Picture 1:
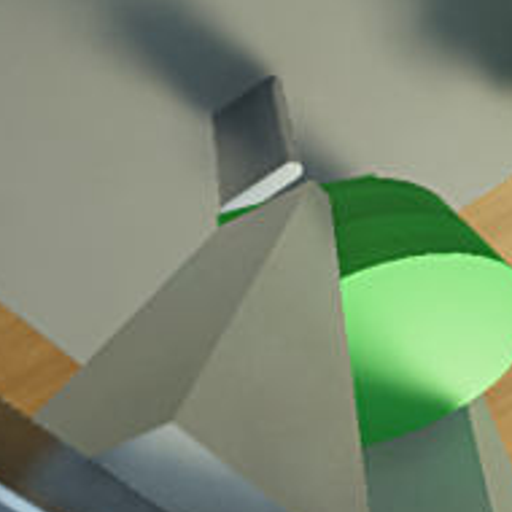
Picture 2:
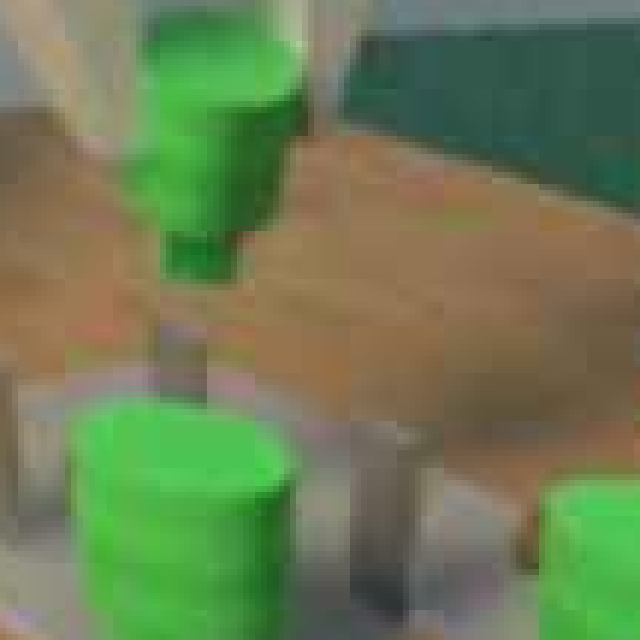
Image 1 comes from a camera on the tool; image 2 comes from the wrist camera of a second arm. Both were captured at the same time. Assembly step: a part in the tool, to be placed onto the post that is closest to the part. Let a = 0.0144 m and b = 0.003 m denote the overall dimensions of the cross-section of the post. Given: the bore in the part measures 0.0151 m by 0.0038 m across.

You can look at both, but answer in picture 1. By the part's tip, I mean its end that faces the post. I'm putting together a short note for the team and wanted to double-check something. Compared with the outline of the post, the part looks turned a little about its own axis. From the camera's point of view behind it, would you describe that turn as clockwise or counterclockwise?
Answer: Clockwise
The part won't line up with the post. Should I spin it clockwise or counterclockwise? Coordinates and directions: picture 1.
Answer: Spin it 30° counterclockwise.
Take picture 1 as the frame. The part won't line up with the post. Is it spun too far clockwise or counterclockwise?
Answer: It's spun 30° too far clockwise.
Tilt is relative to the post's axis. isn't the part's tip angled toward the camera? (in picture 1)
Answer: no
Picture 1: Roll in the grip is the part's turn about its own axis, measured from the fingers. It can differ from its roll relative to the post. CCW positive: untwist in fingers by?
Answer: +30°
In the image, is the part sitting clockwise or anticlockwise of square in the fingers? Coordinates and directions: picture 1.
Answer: clockwise
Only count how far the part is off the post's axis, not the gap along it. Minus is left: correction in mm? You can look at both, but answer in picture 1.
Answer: -5 mm
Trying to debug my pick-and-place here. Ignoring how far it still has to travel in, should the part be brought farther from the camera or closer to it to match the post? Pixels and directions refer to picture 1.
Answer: Farther
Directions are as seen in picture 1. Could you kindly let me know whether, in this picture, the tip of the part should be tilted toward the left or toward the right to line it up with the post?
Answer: The tip should be tilted toward the right.
